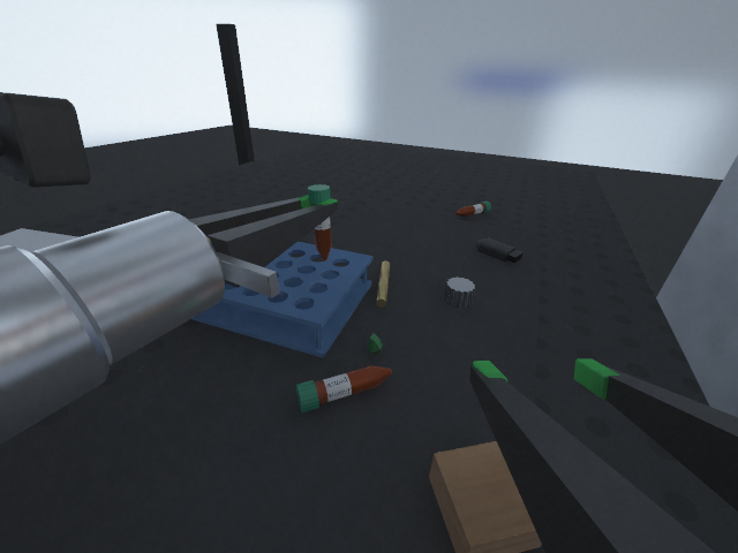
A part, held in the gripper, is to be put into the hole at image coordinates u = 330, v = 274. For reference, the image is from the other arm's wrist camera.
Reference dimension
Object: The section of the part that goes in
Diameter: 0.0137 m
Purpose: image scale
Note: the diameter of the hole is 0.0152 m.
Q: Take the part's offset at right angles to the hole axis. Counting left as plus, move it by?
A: -4.0 mm

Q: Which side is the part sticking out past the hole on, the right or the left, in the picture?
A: left

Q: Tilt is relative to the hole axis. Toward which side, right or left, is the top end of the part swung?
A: left

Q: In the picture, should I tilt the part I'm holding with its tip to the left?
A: Yes

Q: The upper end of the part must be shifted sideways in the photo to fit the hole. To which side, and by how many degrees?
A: Right, 2.2°

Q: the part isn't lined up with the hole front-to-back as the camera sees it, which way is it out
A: back, away from the camera
